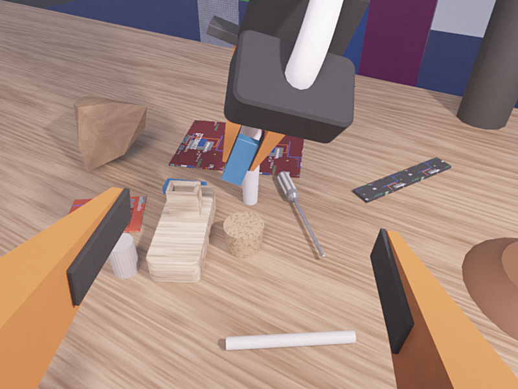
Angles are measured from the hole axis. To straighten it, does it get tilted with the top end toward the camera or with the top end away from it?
Top away
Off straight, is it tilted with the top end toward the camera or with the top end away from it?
Top toward
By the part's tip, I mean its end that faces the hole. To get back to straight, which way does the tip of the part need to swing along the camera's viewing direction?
Toward the camera
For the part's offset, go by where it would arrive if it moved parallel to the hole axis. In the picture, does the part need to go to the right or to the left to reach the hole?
It needs to go to the left.
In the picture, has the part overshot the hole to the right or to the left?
It has overshot to the right.
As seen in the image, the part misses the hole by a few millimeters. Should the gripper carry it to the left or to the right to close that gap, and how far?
To the left, 38 mm
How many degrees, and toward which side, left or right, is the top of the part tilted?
20 degrees, right
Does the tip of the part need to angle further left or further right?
Further right
